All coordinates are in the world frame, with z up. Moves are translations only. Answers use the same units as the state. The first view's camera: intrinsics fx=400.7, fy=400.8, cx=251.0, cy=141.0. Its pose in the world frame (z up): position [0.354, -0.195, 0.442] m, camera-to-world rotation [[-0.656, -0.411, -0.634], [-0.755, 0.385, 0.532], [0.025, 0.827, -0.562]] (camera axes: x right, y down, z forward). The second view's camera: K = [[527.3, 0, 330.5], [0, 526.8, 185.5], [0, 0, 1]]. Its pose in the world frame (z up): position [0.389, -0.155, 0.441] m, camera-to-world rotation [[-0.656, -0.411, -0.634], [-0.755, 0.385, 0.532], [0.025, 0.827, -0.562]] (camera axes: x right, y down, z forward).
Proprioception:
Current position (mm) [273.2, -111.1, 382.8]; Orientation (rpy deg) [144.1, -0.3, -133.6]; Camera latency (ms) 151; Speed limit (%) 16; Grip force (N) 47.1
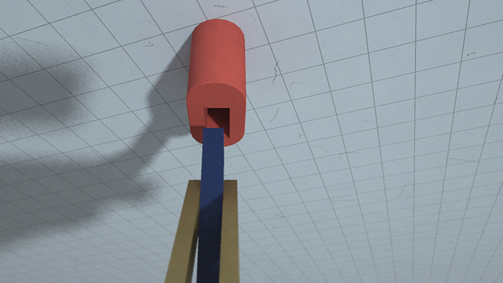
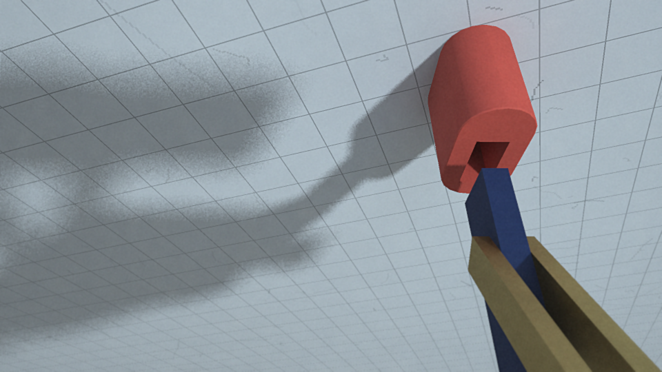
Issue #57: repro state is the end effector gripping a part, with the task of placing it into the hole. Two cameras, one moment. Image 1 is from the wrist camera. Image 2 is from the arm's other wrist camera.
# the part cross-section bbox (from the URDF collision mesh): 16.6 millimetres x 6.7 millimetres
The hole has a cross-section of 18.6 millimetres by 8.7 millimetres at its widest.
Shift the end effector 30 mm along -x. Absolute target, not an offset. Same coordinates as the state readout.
[243.2, -111.1, 382.8]
